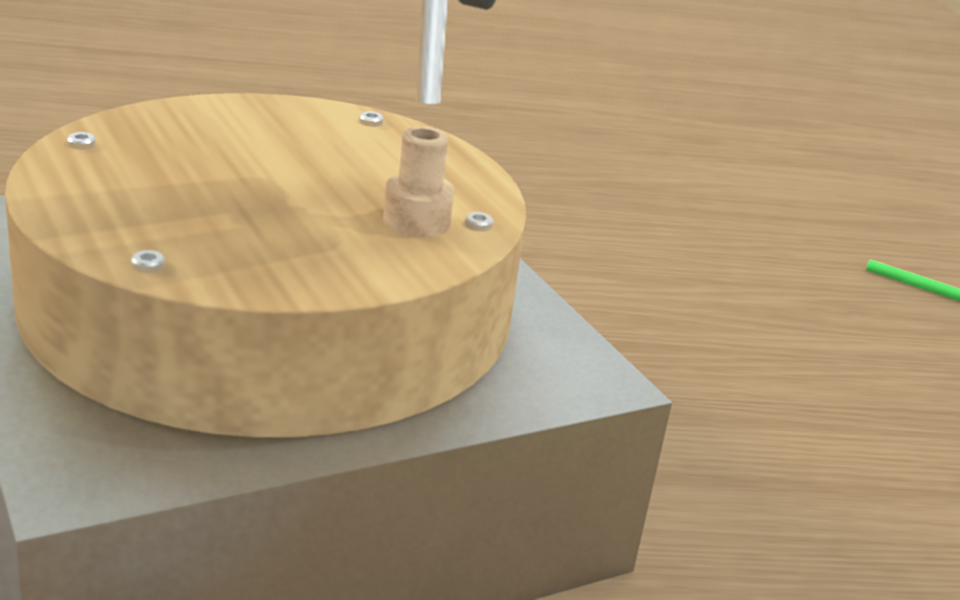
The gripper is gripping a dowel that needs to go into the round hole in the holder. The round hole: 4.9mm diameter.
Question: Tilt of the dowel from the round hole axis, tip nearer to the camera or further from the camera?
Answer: nearer
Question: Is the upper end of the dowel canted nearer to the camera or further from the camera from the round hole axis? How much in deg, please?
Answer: further, 8°
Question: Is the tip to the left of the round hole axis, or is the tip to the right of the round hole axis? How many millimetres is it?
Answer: 0 mm
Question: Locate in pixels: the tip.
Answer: (428, 100)
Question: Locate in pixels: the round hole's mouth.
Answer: (425, 134)
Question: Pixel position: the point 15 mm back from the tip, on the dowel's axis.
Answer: (434, 8)
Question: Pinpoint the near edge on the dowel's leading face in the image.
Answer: (428, 103)
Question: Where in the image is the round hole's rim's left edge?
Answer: (410, 132)
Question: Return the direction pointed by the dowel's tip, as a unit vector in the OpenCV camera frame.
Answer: [-0.08, 0.93, 0.35]
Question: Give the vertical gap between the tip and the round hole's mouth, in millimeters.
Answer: 6 mm
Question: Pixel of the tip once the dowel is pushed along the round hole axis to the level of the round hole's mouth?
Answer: (425, 132)
